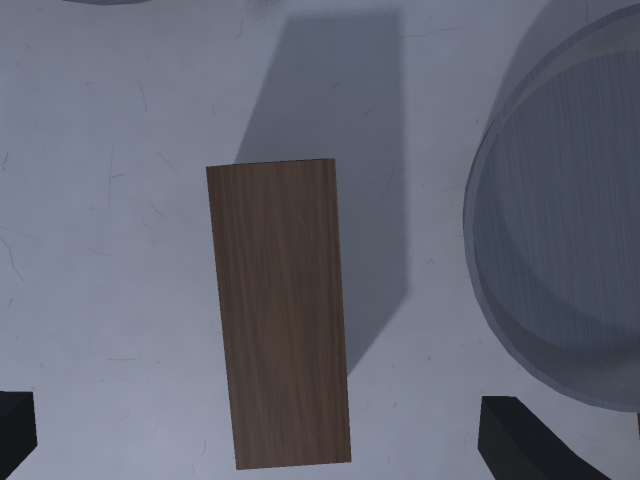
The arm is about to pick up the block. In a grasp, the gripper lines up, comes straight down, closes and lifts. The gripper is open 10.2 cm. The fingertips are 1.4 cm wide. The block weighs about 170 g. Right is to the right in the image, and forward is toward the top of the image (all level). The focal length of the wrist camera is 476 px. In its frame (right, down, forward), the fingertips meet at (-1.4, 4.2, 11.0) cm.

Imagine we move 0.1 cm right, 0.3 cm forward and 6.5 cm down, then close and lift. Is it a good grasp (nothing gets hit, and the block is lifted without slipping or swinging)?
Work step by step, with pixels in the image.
Open fingertips: (139, 312) and (420, 316)
Their height above the table: 5.3 cm
Way in: clear.
The fingers overlap it by 0.6 cm from their tips.
Width at the pads: 4.3 cm
Once gripped, the pads press on it about 5° from head-on.
Weight: about 170 g
Center of mass: (286, 298), 0.2 cm horizontally from the middle of where it's gripped
The pads can hold that.
Answer: Yes.

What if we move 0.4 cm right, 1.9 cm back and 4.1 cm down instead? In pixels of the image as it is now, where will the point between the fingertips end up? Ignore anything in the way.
(286, 403)

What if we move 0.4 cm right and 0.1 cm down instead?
(278, 417)

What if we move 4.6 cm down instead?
(274, 344)

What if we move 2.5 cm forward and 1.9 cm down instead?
(265, 293)
